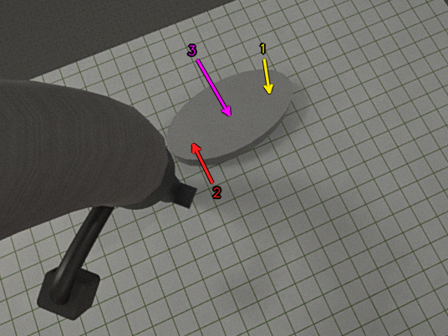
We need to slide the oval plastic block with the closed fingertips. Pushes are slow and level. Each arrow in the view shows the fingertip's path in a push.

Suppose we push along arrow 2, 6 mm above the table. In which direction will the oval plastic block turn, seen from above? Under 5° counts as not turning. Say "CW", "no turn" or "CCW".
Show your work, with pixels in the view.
The push goes from [212, 182] to [193, 144].
In the view, it goes mostly up.
The center of mass is at [230, 118].
The push's line passes left of the center of mass.
Pushing up, left of the center of mass, turns it clockwise.
Answer: CW
